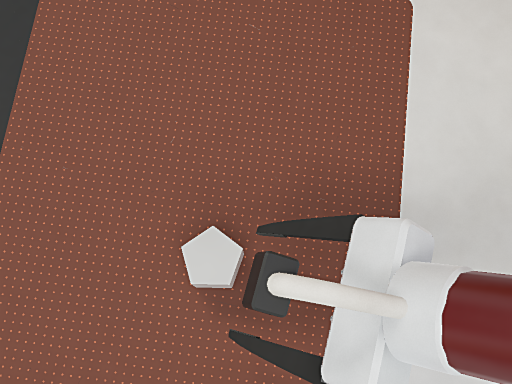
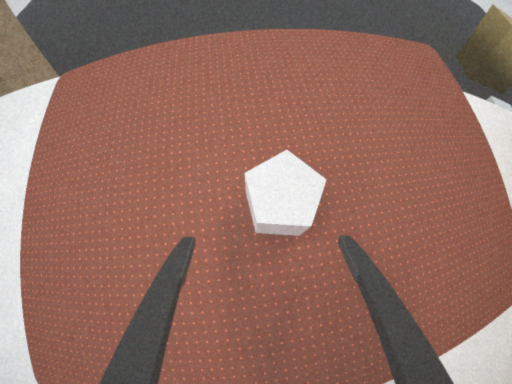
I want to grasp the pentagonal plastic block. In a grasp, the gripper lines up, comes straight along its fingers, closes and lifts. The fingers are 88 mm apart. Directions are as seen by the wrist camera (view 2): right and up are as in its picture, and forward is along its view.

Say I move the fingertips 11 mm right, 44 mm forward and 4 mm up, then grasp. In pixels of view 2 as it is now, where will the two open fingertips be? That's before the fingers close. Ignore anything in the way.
[222, 224] and [333, 223]

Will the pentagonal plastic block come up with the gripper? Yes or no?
Yes
